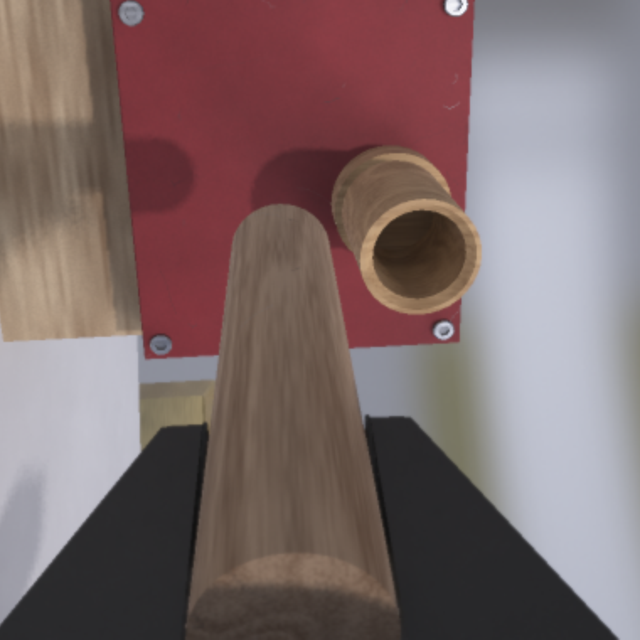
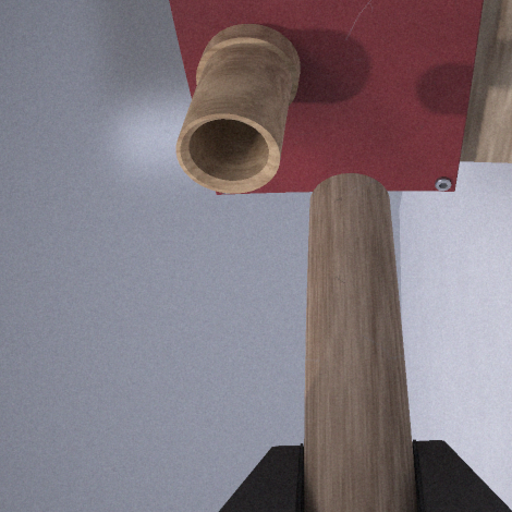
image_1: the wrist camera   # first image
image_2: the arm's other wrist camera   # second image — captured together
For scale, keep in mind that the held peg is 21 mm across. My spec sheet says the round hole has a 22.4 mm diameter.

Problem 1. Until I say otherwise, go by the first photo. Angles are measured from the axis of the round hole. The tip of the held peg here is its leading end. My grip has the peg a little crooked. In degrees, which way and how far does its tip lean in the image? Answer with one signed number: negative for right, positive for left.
-2°
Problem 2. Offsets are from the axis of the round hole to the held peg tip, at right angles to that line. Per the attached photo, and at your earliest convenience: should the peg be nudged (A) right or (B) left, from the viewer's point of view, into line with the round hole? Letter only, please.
A
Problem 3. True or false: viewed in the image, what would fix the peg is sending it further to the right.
True
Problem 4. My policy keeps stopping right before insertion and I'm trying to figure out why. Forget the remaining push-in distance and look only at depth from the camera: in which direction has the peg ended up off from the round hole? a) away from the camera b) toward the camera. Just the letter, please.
b
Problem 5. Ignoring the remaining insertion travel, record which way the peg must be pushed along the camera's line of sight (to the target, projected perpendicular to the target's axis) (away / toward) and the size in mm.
Away, 18 mm
